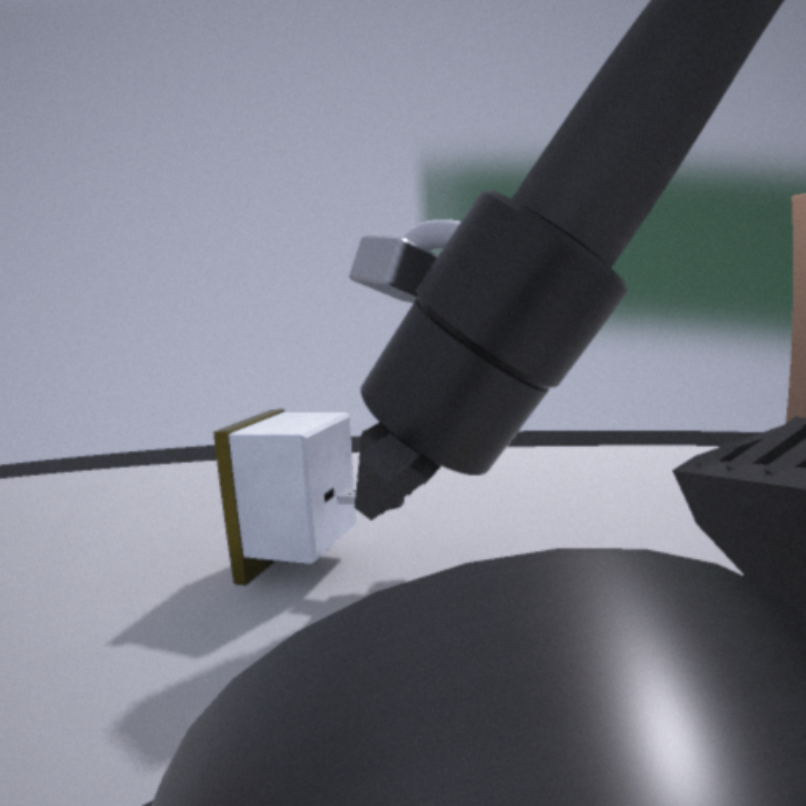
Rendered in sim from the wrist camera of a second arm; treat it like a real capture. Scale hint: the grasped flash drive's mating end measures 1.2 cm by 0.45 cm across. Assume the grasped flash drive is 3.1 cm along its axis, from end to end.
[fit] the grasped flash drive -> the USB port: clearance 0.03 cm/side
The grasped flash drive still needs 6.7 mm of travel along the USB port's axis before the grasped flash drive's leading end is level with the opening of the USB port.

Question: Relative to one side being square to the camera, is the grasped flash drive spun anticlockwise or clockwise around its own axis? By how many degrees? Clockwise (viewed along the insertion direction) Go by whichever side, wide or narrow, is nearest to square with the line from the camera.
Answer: Hard to tell from this view: probably between 4 deg anticlockwise and 36 deg anticlockwise. A closer look or another angle would help.
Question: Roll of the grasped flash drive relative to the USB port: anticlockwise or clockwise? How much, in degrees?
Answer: Can't tell exactly from this view: probably between 26 deg clockwise and 5 deg anticlockwise. I'd look again from closer, or from another side.
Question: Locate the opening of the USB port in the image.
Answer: x=329, y=495
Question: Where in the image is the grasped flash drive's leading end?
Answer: x=341, y=496
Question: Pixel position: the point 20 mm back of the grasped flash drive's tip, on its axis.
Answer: x=379, y=498
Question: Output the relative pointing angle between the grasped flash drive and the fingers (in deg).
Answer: 55
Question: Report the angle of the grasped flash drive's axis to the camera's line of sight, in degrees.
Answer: 67
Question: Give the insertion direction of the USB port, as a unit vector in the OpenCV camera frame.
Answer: [-0.94, -0.08, 0.33]
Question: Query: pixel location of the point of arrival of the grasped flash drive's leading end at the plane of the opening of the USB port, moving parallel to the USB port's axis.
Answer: x=329, y=495
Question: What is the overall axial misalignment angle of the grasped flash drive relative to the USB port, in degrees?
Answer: 0
